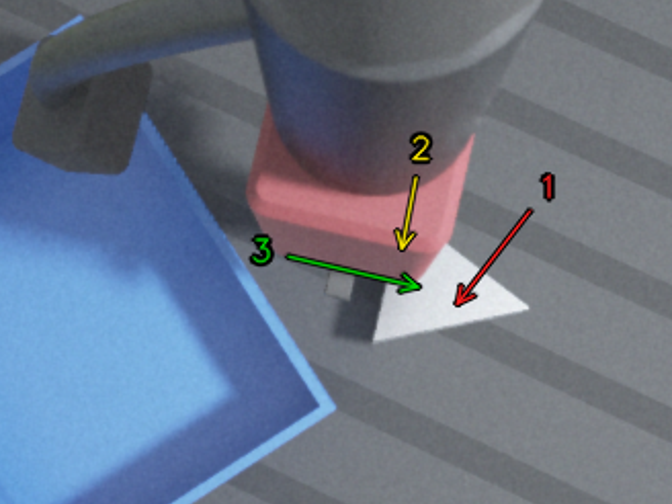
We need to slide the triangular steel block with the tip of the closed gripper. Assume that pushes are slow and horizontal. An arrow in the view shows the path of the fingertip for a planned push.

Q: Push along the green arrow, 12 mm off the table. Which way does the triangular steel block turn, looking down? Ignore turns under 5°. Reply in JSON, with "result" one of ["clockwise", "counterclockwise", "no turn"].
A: {"result": "no turn"}
